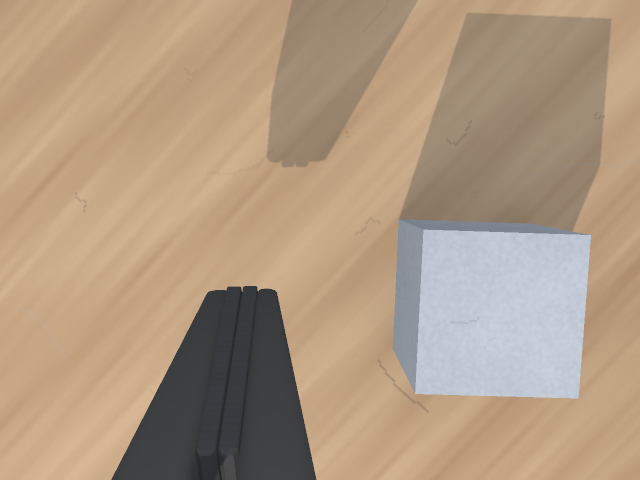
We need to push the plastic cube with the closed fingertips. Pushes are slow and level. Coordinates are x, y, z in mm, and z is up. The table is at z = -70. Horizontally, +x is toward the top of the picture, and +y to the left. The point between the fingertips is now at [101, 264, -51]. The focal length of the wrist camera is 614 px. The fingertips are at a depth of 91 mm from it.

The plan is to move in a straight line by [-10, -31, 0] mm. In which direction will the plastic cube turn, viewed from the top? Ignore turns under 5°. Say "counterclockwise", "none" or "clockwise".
counterclockwise
